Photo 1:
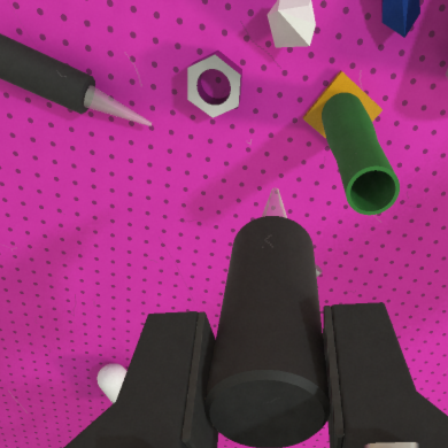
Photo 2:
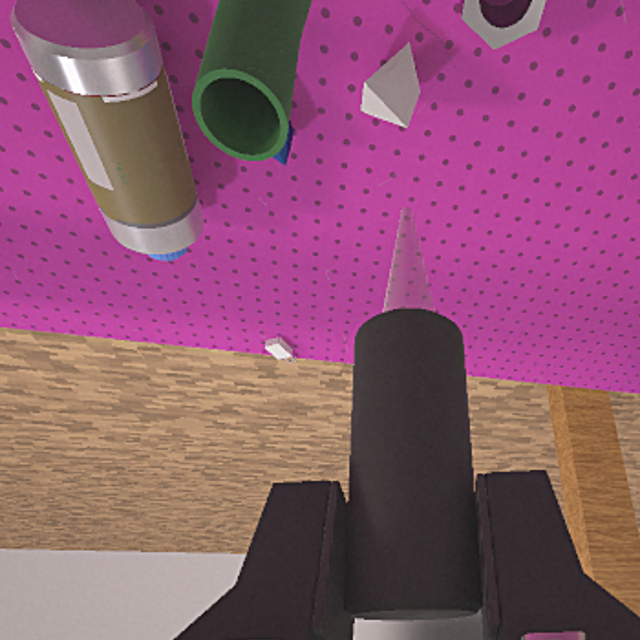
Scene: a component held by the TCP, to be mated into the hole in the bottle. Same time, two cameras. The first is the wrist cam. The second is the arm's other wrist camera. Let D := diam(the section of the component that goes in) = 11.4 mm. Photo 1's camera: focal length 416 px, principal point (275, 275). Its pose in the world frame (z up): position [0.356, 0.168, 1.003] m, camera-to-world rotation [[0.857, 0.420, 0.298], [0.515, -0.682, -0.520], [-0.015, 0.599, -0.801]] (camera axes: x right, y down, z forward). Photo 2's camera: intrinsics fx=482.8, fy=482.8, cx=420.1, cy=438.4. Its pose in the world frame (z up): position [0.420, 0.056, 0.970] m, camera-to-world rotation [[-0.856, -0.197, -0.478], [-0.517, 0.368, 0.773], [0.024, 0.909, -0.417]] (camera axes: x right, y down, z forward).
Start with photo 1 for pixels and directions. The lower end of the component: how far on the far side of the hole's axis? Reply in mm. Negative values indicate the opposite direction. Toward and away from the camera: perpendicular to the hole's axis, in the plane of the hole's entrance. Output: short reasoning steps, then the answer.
Photo 1: tip at (275, 191), hole at (372, 191)
Photo 2: tip at (407, 211), hole at (241, 119)
Let g be the gap along the axis, d the offset away from photo 1's camera, and s the offset to the right in photo 1
s ≈ -31.2 mm
In photo 1 it looks -11.9 mm out along the axis: 0.47 g + 0.86 d + 0.19 s = -11.9
In photo 2 it looks 2.9 mm out along the axis: 0.57 g - 0.6 d + 0.56 s = 2.9
Solving: g = 18.0 mm, d = -16.8 mm
Answer: -16.8
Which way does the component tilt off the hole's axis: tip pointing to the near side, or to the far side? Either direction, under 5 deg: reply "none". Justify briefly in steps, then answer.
Tip at (275, 191)
50 mm back along its center line: (271, 293)
If it were straight, that would be at (271, 293)
The difference has a component of 0.0 px to the far side
At about 3.73 px/mm, that's 0.0 / 3.73 = 0.0 mm
Its rear end leans asin(0.0 / 50) = 0° that way
Answer: none
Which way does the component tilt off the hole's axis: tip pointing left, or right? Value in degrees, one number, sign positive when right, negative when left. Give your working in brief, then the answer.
Tip at (275, 191)
50 mm back along its center line: (271, 293)
If it were straight, that would be at (271, 293)
The difference has a component of 0.0 px left
At about 4.62 px/mm, that's 0.0 / 4.62 = 0.0 mm
Its rear end leans asin(0.0 / 50) = 0° that way
Answer: 0
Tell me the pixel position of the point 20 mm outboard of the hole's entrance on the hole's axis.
(383, 219)
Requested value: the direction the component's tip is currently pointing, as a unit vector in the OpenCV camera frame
[0.02, -0.60, 0.80]
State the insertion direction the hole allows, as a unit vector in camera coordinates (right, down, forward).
[0.02, -0.60, 0.80]
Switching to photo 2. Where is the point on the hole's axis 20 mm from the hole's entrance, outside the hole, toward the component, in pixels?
(227, 184)
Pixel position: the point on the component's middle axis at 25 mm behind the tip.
(408, 305)
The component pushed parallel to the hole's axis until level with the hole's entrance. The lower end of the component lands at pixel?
(406, 155)
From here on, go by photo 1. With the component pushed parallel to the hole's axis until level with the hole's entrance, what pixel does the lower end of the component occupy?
(276, 168)
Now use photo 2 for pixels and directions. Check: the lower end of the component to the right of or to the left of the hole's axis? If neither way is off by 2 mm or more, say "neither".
Right
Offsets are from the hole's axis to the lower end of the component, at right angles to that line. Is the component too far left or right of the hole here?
right
